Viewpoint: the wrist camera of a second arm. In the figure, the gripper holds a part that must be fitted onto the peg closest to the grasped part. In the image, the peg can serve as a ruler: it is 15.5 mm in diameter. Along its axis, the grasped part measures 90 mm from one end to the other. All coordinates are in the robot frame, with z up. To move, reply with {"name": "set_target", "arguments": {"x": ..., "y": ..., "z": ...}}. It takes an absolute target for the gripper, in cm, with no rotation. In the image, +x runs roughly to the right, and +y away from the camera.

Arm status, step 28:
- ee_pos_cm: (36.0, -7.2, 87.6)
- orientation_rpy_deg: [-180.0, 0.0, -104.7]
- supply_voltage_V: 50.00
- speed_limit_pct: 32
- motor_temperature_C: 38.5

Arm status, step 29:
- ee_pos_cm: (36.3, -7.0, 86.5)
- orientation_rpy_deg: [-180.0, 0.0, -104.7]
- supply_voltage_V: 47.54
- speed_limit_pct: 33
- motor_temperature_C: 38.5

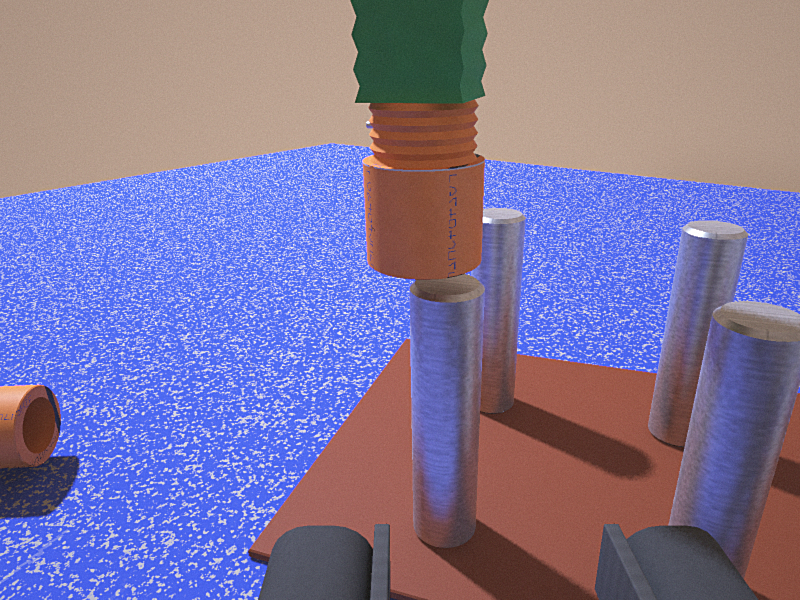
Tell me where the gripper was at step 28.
(36.0, -7.2, 87.6)
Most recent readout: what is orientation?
[-180.0, 0.0, -104.7]
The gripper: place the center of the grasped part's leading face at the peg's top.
{"name": "set_target", "arguments": {"x": 36.8, "y": -7.1, "z": 86.0}}
